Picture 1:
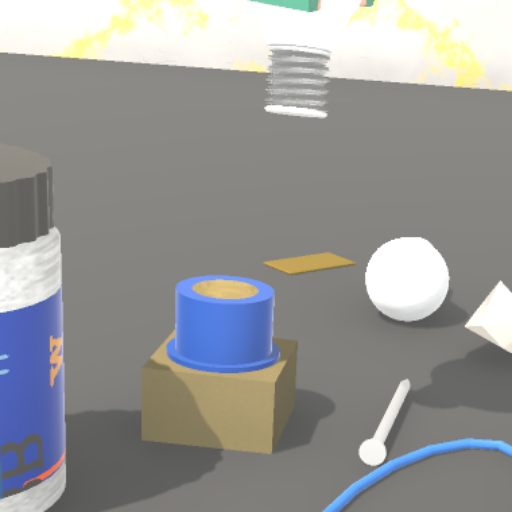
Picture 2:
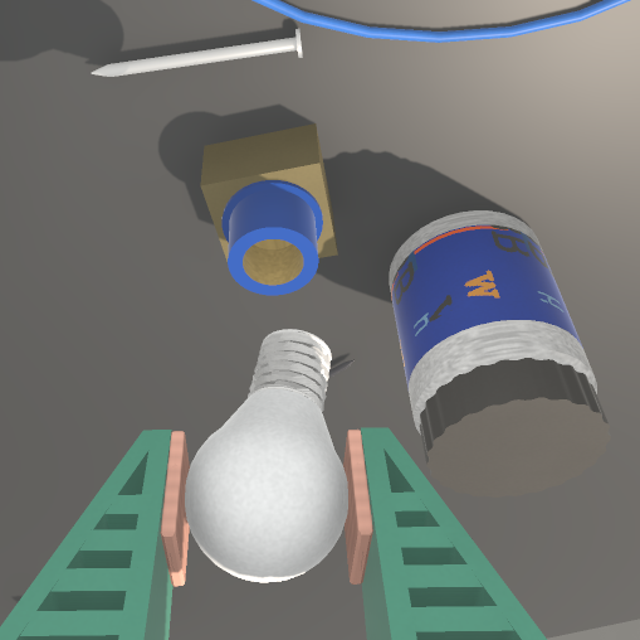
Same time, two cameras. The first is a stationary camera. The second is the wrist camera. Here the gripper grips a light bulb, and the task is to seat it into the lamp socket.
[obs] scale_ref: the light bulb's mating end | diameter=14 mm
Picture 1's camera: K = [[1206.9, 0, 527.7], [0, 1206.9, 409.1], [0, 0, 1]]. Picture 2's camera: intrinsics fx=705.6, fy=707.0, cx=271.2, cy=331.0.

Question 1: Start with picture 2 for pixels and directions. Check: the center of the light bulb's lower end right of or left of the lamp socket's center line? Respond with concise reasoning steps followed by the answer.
Leading end at (296, 350), lamp socket at (273, 262)
Gap along the axis ≈ 44.2 mm
Pushed straight in, it lands at (289, 207)
Its miss has a component of 18.4 px right
Scale that way ≈ 4.13 px/mm
Offset = 18.4 / 4.13 = 4.5 mm
Answer: Right
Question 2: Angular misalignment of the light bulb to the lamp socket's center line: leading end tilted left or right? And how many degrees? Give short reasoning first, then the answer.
Leading end at (296, 350)
30 mm back along its center line: (267, 493)
If it were straight, that would be at (303, 490)
The difference has a component of 36.2 px left
At about 6.13 px/mm, that's 36.2 / 6.13 = 5.9 mm
Its back end leans asin(5.9 / 30) = 11° that way, so its leading end points right
Answer: 11° right
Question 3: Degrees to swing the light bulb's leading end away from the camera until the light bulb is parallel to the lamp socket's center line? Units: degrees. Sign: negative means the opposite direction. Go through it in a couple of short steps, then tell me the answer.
If it were straight, the light bulb would be seen about 49° from end-on
It's seen about 53° from end-on
Its back end leans 53 - 49 = 4° farther from the camera, so its leading end points closer to the camera
Answer: +4
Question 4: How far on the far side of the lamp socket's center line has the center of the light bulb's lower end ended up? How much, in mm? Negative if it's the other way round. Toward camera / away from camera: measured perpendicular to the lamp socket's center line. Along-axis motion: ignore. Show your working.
Picture 2: leading end at (296, 350), lamp socket at (273, 262)
Picture 1: leading end at (296, 114), lamp socket at (225, 289)
Let g be the gap along the axis, d the offset away from picture 2's camera, and s the offset to the right in picture 2
s ≈ 4.5 mm
In picture 2 it looks 16.7 mm out along the axis: 0.67 g + 0.75 d - 0.01 s = 16.7
In picture 1 it looks 39.1 mm out along the axis: 0.96 g + 0.11 d - 0.27 s = 39.1
Solving: g = 43.9 mm, d = -16.9 mm
Answer: -16.9
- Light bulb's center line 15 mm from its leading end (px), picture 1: (300, 43)
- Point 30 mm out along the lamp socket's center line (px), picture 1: (229, 163)
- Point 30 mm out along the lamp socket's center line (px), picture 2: (274, 353)
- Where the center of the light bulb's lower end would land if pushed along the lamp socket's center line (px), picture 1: (286, 305)
